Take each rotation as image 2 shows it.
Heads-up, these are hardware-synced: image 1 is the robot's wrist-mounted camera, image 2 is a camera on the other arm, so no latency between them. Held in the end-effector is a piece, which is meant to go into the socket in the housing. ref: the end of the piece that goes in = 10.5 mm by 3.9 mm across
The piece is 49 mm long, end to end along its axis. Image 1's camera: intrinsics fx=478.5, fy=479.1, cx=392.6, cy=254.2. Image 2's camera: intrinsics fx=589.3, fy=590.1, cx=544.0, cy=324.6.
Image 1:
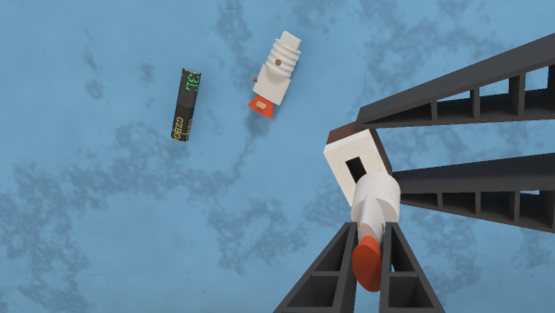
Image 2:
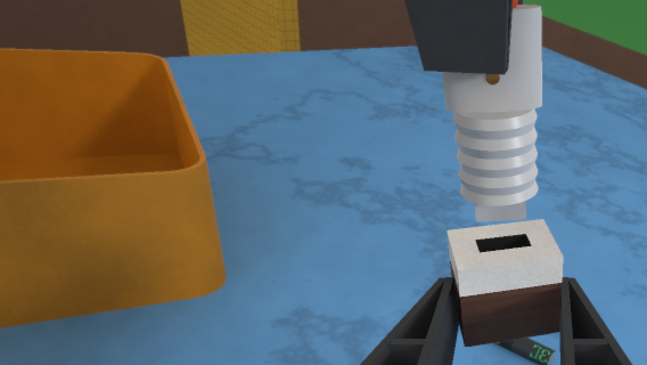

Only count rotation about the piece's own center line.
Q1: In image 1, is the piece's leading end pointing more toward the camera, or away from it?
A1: Away
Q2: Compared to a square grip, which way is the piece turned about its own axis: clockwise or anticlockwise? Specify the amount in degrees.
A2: 11.4° anticlockwise
